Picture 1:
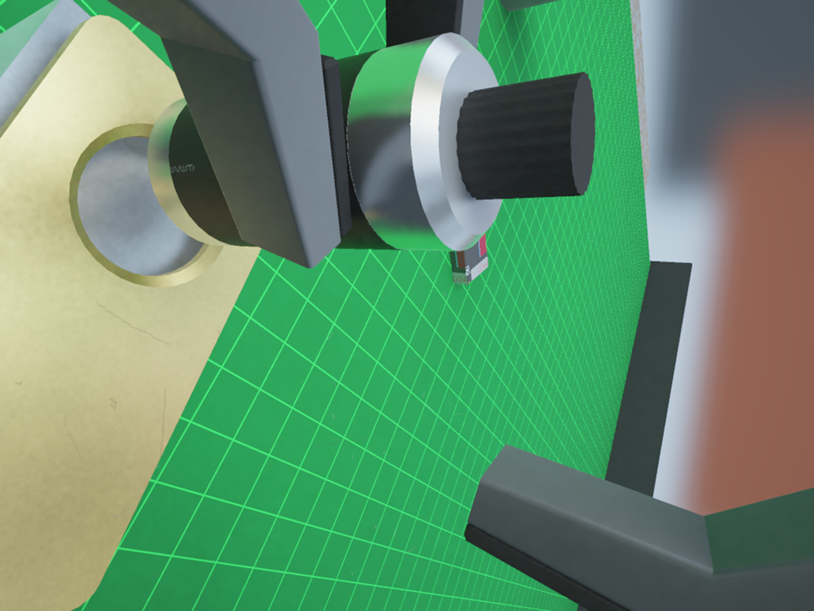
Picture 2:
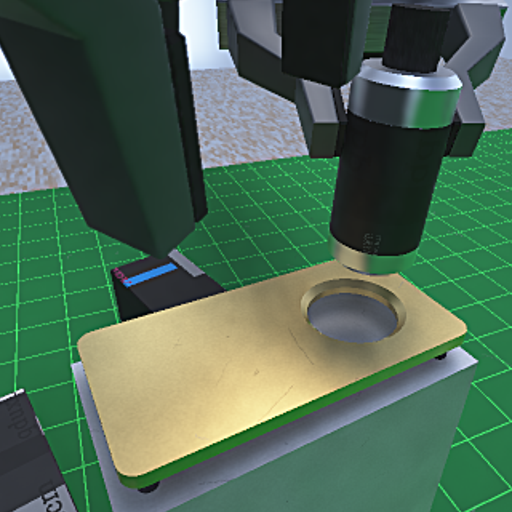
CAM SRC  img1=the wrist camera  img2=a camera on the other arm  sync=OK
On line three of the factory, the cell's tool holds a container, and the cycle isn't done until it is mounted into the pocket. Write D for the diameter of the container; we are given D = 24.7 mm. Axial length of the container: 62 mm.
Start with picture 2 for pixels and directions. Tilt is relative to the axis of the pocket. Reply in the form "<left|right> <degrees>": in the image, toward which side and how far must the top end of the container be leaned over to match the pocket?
left 3

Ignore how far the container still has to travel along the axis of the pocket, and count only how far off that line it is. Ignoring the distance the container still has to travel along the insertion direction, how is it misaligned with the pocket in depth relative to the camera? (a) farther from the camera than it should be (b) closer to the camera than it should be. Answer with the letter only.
a

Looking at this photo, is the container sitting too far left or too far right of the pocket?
It's sitting too far right.

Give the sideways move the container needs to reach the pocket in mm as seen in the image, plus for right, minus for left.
-3 mm
